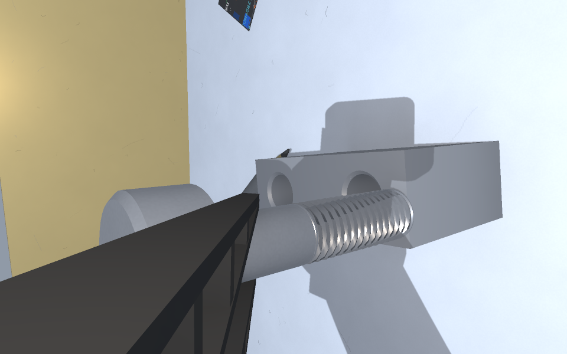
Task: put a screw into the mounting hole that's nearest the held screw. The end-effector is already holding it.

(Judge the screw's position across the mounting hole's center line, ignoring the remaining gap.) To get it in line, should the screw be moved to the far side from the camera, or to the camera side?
To the far side from the camera, 18 mm.
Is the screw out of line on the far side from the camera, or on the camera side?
On the camera side, 18 mm.
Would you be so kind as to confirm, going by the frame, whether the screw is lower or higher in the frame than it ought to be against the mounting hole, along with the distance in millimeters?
Lower, 9 mm
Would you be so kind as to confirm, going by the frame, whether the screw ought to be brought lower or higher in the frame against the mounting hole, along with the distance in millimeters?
Higher, 9 mm
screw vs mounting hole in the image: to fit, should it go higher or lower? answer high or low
high
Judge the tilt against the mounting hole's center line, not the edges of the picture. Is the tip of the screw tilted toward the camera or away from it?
away
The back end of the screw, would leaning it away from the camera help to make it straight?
Yes
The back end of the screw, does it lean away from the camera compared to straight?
No
